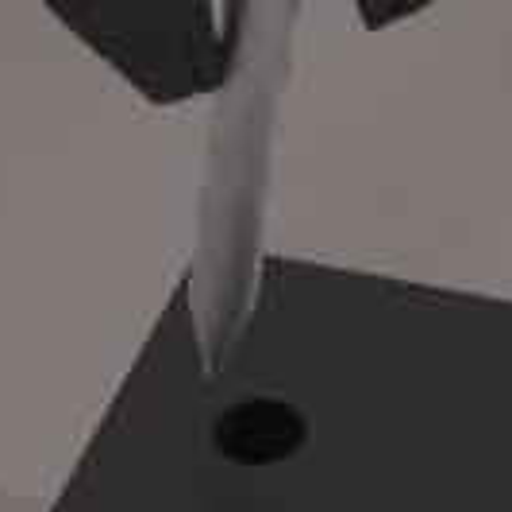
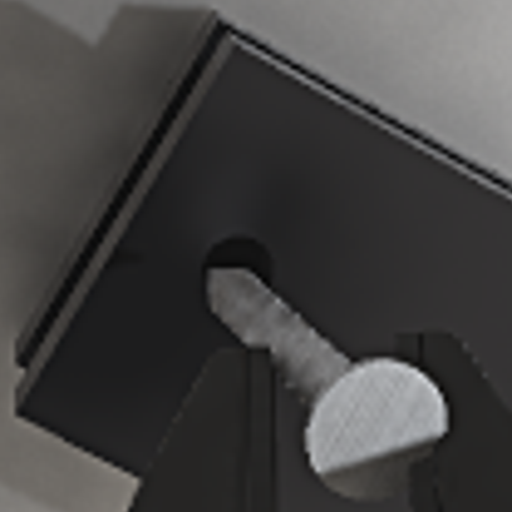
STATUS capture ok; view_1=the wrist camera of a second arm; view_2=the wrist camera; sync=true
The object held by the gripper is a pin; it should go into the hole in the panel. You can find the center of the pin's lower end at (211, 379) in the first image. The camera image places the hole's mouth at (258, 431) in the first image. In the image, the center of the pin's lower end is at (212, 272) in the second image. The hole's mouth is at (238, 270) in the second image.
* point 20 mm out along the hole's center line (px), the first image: (242, 223)
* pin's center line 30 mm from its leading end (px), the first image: (256, 35)
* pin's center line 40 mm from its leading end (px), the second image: (351, 406)
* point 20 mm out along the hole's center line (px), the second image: (263, 332)
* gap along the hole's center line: 4.8 mm
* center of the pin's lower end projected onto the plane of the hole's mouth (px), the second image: (207, 258)
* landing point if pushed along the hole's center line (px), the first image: (215, 426)

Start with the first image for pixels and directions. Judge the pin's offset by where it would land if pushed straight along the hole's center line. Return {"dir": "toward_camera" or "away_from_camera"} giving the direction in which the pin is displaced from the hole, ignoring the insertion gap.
{"dir": "away_from_camera"}

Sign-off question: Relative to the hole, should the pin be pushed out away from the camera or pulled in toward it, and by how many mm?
In toward the camera, 0.9 mm

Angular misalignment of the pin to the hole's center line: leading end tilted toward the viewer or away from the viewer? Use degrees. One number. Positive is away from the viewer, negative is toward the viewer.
-2

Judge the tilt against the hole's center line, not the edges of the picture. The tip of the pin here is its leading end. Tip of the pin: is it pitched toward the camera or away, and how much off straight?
Toward, 2°

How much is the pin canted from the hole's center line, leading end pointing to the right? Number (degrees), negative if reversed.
-10

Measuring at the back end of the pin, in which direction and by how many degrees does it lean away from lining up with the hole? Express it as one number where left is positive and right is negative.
-10°

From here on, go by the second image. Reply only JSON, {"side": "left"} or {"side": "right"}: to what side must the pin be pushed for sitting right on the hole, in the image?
{"side": "right"}
